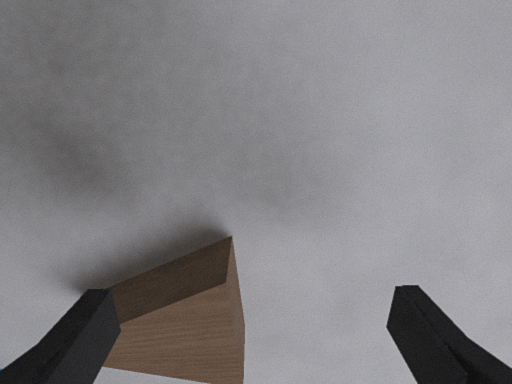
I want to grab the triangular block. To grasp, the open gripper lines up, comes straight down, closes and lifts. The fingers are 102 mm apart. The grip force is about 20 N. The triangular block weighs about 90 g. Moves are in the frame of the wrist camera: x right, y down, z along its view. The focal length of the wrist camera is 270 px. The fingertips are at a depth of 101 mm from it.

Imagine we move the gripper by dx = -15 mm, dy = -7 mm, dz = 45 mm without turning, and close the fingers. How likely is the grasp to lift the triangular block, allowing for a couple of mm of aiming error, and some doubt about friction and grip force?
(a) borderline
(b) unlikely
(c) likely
a
